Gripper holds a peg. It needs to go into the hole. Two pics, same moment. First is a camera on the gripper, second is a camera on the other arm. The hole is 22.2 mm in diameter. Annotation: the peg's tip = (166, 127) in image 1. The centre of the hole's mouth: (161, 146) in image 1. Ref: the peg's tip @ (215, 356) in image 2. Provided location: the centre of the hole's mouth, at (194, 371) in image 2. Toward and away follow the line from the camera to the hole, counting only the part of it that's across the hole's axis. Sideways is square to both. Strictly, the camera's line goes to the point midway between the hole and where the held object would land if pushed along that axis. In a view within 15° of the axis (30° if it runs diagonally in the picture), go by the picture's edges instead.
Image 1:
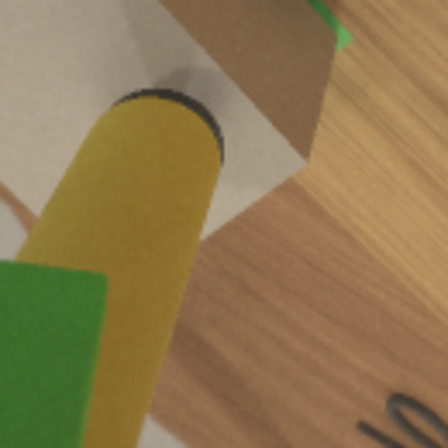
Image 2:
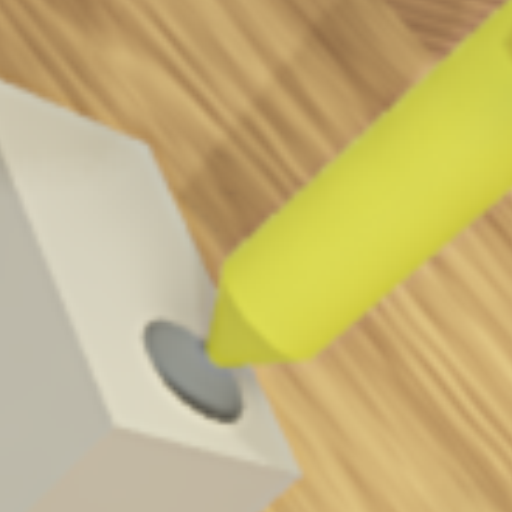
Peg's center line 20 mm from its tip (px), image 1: (144, 179)
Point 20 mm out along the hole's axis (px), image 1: (132, 201)
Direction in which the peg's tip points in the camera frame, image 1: [-0.05, -0.30, 0.95]
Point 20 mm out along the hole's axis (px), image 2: (273, 294)
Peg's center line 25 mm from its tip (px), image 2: (321, 263)
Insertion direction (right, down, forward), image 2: [-0.66, 0.56, 0.51]
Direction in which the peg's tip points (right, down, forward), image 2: [-0.69, 0.54, 0.48]
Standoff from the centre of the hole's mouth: 2.4 mm
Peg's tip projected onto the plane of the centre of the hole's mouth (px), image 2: (206, 365)
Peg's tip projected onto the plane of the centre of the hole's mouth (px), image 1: (169, 121)
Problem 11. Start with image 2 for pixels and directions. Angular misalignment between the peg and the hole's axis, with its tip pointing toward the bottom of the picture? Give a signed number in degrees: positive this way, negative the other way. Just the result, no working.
-2
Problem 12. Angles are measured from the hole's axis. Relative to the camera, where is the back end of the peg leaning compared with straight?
Away from the camera
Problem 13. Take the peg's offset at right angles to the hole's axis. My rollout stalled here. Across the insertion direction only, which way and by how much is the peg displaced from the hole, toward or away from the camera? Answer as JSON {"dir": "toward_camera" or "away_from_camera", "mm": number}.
{"dir": "away_from_camera", "mm": 5.0}
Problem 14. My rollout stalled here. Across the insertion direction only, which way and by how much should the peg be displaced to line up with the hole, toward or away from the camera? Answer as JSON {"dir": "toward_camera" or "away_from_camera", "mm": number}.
{"dir": "toward_camera", "mm": 5.0}
